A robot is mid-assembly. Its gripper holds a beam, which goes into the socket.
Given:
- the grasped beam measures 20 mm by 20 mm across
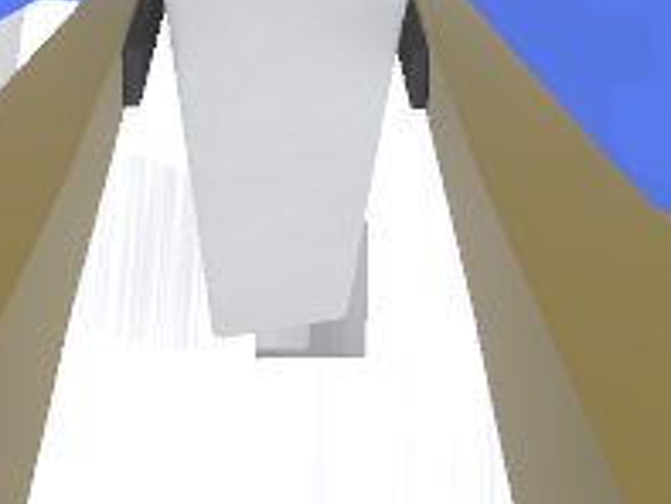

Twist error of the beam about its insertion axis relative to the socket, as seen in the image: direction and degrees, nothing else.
counterclockwise 6.0°
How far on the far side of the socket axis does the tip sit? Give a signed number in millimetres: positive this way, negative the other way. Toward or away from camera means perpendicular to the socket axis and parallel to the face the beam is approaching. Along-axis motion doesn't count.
-16.9
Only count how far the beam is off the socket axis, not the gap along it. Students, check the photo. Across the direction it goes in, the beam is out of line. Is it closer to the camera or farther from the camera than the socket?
Closer
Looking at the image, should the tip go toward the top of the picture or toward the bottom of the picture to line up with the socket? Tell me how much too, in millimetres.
4.1 mm down
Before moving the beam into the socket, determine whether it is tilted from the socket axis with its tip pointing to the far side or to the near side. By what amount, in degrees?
28.0° to the far side
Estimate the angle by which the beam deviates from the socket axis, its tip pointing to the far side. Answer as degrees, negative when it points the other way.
28.0
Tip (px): (272, 256)
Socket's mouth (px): (313, 286)
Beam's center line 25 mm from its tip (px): (272, 200)
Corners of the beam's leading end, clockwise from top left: (199, 199), (326, 180), (349, 317), (212, 339)
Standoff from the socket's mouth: 17.2 mm
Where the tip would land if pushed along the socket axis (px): (223, 256)
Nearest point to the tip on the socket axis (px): (367, 289)
